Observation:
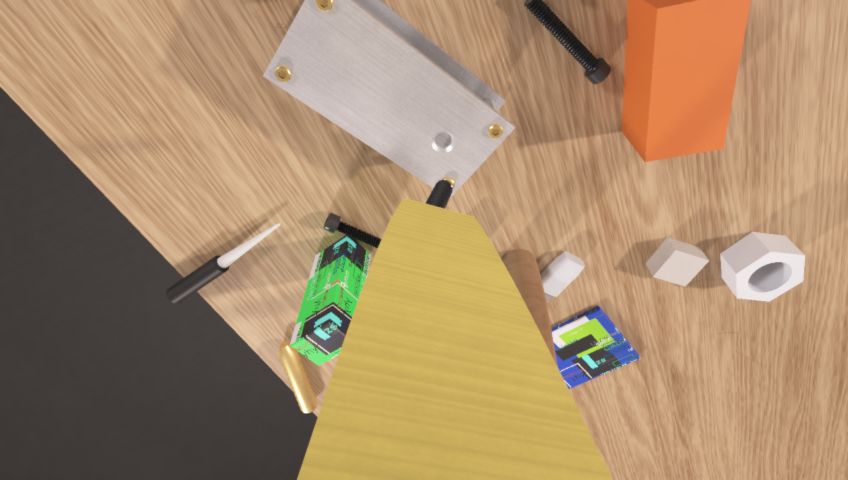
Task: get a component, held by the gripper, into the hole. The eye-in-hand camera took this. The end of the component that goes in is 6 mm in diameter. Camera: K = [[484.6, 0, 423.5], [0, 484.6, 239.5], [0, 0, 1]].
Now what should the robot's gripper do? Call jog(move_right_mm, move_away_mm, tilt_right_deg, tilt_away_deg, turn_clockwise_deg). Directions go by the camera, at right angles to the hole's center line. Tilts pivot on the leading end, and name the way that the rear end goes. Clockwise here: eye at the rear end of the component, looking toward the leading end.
jog(0.7, 4.1, 12, 9, 0)

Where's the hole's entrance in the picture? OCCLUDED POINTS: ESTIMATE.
(443, 142)

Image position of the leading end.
(444, 187)

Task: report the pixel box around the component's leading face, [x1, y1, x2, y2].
[435, 179, 452, 196]

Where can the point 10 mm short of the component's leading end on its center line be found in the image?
(438, 200)

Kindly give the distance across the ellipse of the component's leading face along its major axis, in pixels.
18 px

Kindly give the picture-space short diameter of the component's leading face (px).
16 px

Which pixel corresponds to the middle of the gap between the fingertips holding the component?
(424, 242)

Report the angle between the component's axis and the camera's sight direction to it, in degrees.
24°

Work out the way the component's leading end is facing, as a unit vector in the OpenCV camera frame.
[0.22, -0.47, 0.86]

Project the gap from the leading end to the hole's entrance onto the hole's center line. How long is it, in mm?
41.6 mm

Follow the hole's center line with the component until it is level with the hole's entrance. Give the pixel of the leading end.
(440, 132)

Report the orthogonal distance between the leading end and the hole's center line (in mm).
4.1 mm
